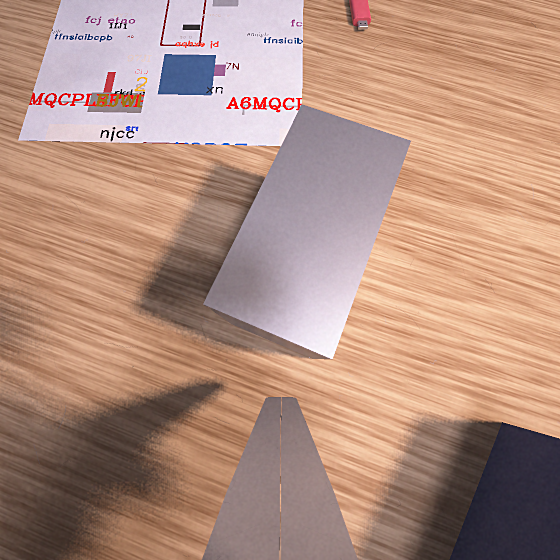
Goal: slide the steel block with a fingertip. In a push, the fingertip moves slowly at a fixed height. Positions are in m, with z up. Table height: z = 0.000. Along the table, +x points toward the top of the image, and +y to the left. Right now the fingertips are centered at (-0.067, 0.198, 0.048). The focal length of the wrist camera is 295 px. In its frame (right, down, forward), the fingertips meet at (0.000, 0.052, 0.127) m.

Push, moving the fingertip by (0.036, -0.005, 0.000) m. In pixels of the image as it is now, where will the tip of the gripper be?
(292, 317)

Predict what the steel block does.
It slides along with almost no turn.

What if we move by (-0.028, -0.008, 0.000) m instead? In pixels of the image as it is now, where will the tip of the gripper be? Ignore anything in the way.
(301, 473)

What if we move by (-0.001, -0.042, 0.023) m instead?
(399, 412)

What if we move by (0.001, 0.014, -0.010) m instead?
(251, 394)
